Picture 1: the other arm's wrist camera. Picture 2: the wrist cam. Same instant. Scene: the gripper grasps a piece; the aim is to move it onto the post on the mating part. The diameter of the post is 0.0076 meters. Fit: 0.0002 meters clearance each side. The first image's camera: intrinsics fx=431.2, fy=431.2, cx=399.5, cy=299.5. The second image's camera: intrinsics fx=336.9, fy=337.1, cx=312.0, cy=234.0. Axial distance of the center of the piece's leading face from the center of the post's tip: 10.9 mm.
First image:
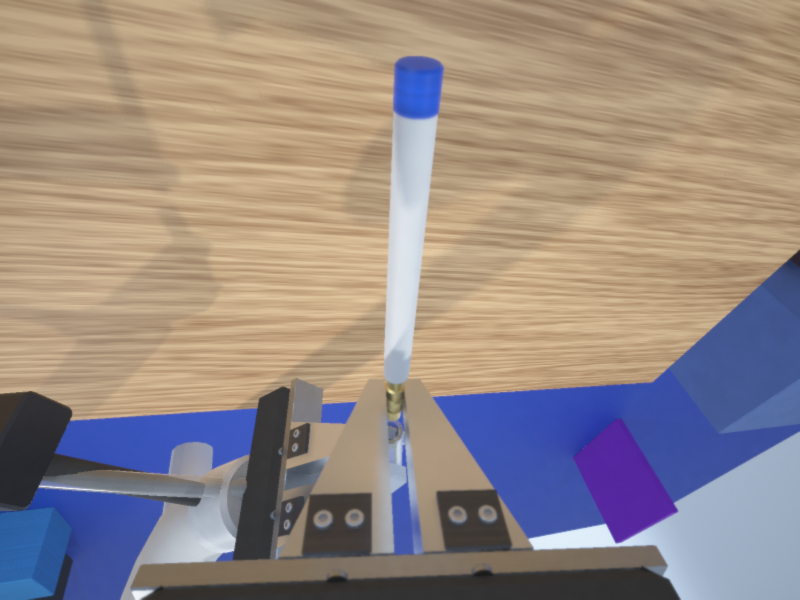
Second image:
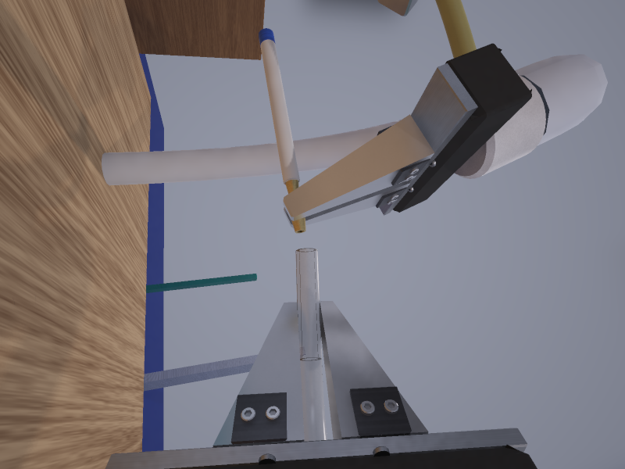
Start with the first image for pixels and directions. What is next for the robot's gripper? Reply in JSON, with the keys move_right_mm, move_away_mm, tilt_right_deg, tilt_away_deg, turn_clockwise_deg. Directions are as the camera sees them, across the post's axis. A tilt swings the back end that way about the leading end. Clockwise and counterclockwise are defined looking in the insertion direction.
{"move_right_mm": 1.0, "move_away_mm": 1.5, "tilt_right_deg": -2, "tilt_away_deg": -8, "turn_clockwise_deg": 0}
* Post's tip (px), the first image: x=393, y=414
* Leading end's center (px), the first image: x=389, y=430
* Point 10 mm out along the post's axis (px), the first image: x=392, y=426
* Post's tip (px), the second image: x=300, y=231
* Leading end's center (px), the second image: x=306, y=250
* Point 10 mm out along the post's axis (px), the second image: x=303, y=249
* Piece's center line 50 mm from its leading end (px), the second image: x=309, y=349
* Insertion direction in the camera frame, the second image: [-0.18, -0.95, 0.26]
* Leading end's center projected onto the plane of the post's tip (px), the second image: x=303, y=230
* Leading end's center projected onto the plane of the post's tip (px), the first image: x=390, y=417
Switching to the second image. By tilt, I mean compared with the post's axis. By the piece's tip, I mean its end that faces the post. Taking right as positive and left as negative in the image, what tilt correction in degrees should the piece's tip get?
-8.1°
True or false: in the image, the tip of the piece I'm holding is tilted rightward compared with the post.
True
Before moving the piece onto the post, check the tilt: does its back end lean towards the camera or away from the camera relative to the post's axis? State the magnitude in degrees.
Away, 2.1 degrees
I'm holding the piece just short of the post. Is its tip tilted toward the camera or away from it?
Toward the camera.
